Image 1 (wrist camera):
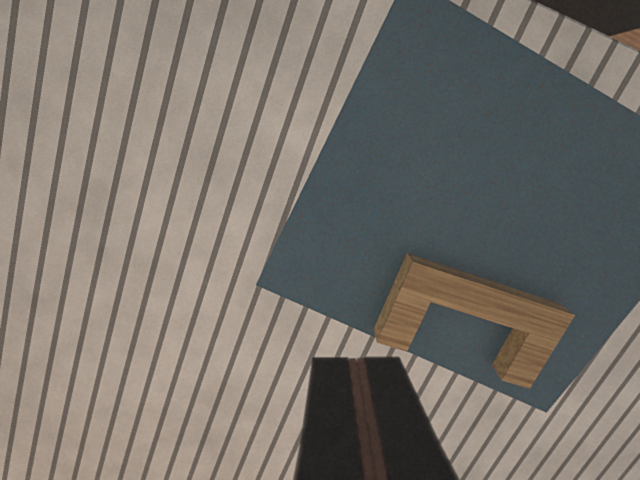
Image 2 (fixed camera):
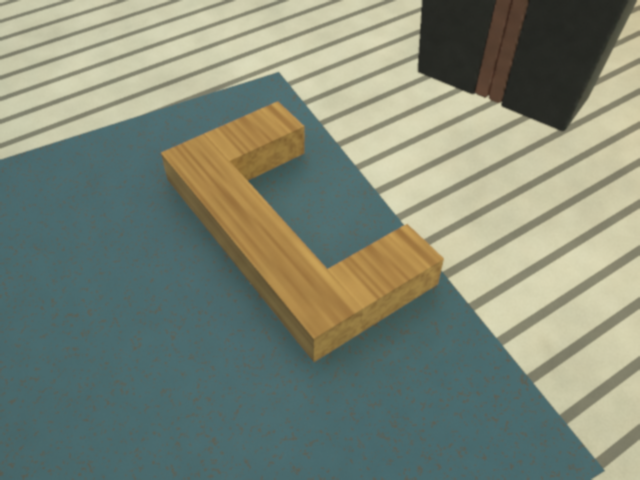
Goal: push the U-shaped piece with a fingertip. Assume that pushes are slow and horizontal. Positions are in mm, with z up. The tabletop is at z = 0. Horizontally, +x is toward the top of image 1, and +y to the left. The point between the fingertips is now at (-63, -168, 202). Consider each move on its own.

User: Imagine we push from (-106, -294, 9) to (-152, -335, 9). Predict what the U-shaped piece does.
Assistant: It slides, and turns clockwise by about 10° (seen from above).

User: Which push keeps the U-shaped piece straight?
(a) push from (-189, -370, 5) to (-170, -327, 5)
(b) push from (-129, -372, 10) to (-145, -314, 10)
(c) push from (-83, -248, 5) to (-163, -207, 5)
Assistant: (a)

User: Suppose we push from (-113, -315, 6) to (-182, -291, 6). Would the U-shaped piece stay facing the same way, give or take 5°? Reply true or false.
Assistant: false

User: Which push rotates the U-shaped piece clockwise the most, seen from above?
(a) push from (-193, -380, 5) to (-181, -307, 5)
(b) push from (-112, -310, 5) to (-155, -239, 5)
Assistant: (a)

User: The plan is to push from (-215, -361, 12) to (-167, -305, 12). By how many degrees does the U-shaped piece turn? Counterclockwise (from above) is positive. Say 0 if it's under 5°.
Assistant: 0

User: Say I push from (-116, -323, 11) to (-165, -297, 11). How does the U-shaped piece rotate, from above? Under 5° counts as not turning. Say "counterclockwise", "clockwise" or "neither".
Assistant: clockwise

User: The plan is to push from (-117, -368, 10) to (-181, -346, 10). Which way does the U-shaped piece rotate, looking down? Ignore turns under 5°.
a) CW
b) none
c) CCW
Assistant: a

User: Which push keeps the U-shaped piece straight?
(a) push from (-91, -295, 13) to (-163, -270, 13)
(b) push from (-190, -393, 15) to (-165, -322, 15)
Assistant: (b)

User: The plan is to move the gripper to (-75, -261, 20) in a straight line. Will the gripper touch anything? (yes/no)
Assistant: no
